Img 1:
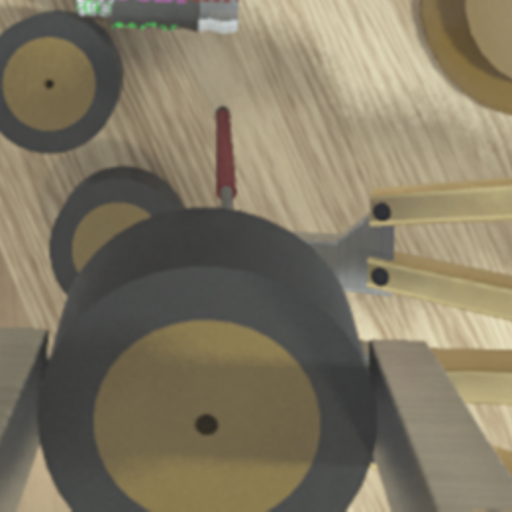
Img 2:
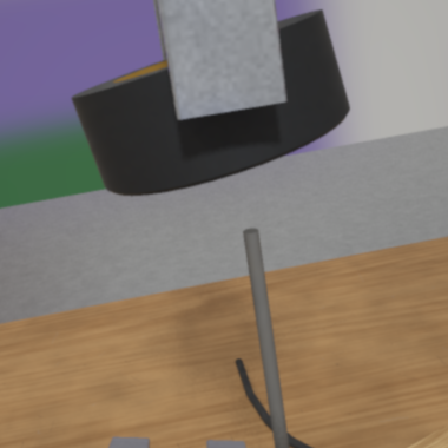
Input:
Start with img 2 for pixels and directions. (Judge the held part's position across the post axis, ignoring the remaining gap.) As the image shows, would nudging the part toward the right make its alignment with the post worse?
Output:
No

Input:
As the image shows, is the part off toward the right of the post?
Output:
No

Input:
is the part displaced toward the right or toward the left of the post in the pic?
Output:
toward the left

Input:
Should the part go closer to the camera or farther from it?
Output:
Closer

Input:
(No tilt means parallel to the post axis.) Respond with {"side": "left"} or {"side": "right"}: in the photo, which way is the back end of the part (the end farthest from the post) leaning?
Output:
{"side": "left"}
